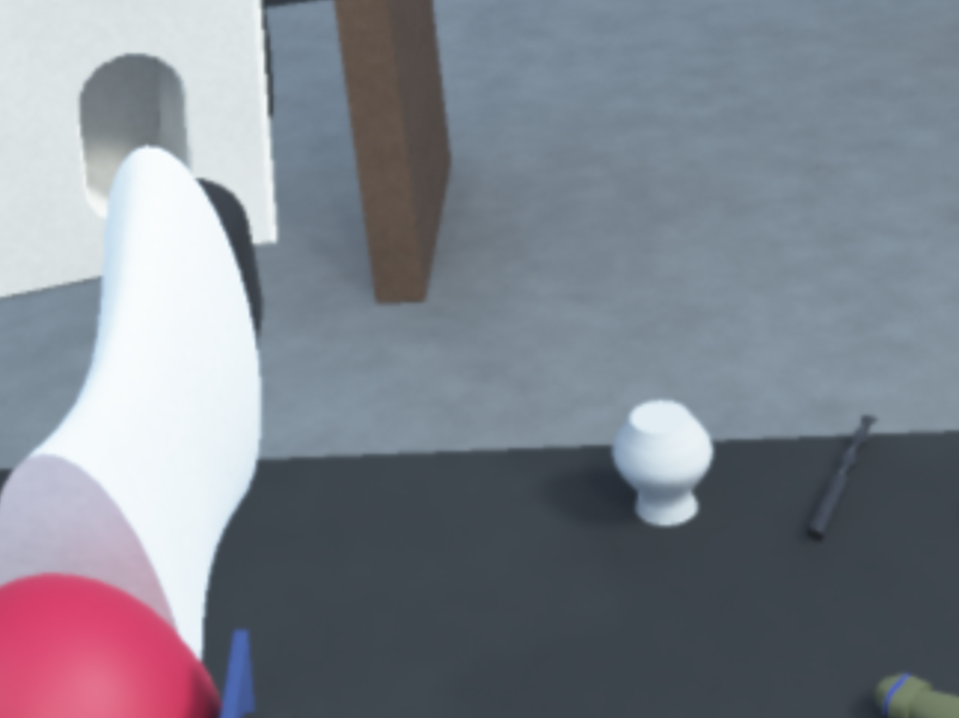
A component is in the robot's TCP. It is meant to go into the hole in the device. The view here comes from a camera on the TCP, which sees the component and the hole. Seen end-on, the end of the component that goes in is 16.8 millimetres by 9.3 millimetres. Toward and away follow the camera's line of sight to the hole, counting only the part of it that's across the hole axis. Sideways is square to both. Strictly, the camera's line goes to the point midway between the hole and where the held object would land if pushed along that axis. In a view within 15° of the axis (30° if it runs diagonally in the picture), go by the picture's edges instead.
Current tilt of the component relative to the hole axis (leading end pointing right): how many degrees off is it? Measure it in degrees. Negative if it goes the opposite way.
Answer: 20

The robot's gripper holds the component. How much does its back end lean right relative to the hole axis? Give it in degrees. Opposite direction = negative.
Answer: -20

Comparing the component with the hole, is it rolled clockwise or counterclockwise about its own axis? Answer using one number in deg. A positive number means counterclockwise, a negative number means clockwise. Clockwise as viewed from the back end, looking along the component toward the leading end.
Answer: 5

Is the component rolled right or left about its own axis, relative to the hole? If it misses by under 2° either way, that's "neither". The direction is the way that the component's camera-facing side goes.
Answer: left

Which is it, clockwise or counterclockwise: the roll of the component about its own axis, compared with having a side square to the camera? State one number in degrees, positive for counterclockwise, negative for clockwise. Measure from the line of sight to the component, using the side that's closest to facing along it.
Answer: 21

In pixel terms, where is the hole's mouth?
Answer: (135, 141)

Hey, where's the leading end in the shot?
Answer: (202, 261)

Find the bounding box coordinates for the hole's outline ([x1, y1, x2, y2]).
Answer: [79, 56, 189, 222]

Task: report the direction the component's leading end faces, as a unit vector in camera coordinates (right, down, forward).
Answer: [0.02, -0.43, 0.90]

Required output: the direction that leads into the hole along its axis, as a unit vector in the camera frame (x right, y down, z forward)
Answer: [-0.36, -0.40, 0.85]

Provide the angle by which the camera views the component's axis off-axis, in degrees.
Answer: 31

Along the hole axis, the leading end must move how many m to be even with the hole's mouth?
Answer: 0.0246 m

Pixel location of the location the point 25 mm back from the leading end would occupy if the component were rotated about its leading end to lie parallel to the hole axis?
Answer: (291, 421)

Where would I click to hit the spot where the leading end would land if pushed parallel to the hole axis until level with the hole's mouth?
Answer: (136, 142)

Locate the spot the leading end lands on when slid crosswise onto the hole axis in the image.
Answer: (201, 260)

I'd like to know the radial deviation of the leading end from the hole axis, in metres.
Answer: 0.0001
